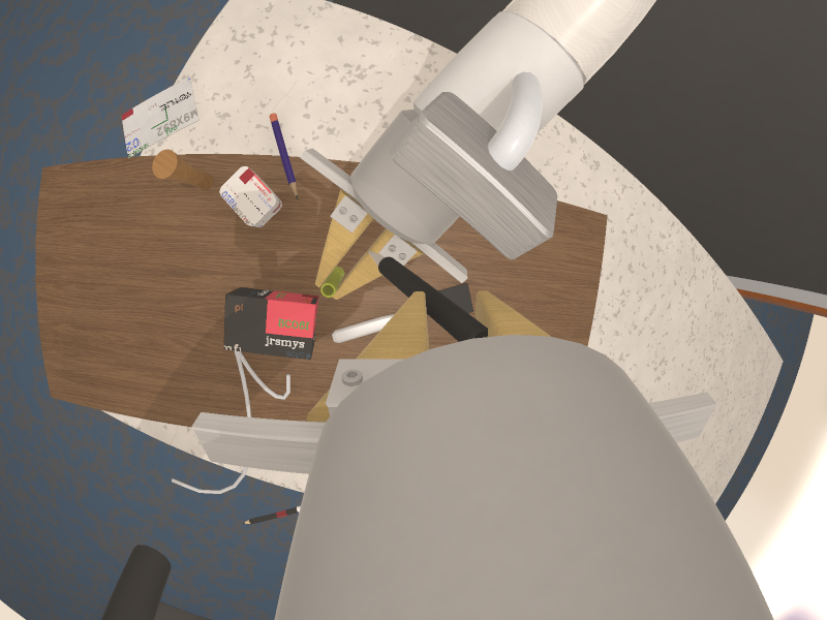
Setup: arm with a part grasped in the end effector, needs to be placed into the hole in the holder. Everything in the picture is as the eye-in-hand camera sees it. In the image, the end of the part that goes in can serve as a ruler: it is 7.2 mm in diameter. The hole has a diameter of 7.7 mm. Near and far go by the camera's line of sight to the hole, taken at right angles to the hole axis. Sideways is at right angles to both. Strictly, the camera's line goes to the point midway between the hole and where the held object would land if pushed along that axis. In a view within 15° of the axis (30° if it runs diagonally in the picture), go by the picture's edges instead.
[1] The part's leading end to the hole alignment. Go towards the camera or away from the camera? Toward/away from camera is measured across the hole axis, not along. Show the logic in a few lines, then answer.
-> Tip at [369, 251], hole at [328, 290]
Gap along the axis ≈ 27.4 mm
Pushed straight in, it lands at [374, 239]
Its miss has a component of 67.0 px towards the camera
Scale that way ≈ 1.46 px/mm
Offset = 67.0 / 1.46 = 45.9 mm
Final answer: Away
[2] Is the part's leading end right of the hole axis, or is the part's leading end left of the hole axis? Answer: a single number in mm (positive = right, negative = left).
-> 11.8
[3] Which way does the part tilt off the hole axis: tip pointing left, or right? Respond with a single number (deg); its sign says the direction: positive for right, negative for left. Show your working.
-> Tip at [369, 251]
50 mm back along its center line: [411, 285]
If it were straight, that would be at [355, 287]
The difference has a component of 50.2 px right
At about 2.38 px/mm, that's 50.2 / 2.38 = 21.1 mm
Its tail end leans asin(21.1 / 50) = 25° that way, so its tip points left
Final answer: -25
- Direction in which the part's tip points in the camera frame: [-0.46, -0.43, 0.78]
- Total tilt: 28 degrees
